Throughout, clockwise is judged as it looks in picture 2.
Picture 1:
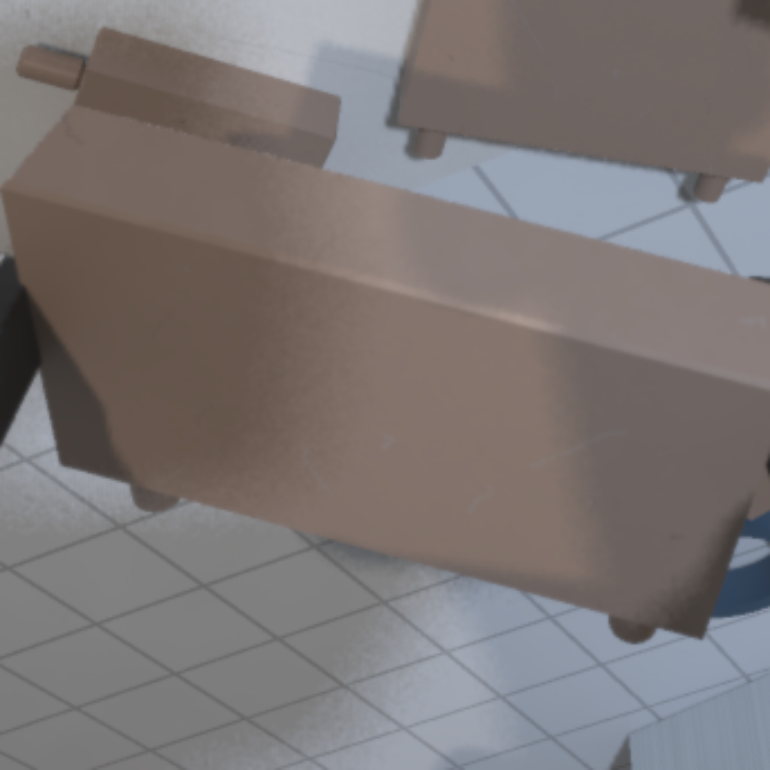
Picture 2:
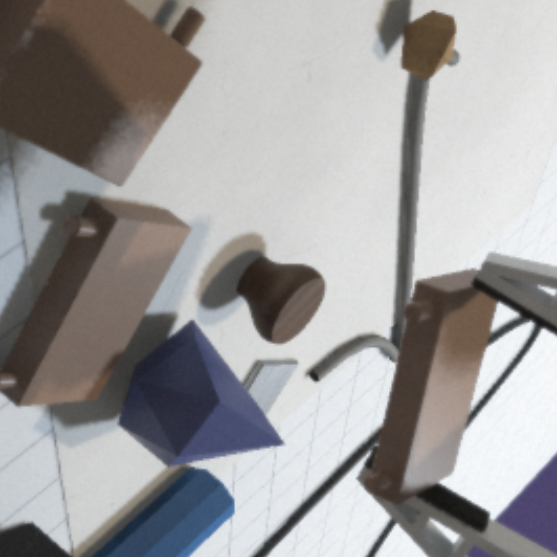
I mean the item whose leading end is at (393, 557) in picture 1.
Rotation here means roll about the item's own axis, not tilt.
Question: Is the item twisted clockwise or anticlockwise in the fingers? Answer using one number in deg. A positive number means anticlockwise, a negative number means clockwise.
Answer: 17
